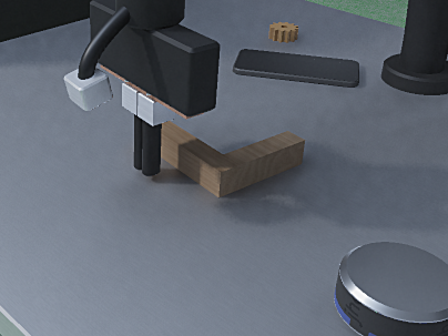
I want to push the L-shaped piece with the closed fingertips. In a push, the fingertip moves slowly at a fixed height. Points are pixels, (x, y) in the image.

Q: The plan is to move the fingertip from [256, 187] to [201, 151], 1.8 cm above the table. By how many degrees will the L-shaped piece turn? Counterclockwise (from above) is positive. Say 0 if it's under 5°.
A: -14
